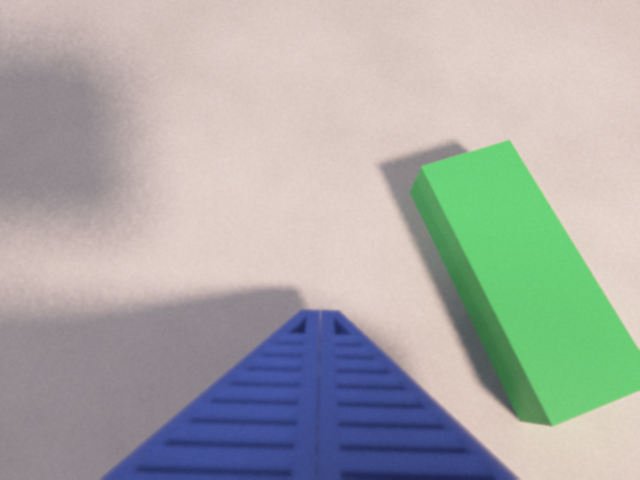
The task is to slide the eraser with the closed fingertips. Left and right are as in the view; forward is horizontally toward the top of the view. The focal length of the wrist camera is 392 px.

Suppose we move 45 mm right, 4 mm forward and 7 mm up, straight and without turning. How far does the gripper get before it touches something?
About 32 mm

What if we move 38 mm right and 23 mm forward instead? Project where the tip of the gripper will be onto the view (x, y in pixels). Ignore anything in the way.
(486, 241)

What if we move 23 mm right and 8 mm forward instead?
(426, 309)
